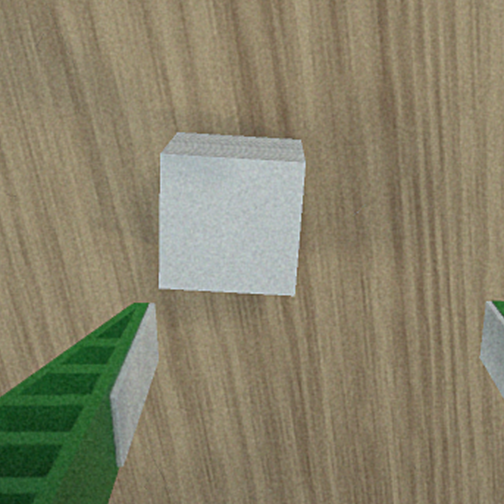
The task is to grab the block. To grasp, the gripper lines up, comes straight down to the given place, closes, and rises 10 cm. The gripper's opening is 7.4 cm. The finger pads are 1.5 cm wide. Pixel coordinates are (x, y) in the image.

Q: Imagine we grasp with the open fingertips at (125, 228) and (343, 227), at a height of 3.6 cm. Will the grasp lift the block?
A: No
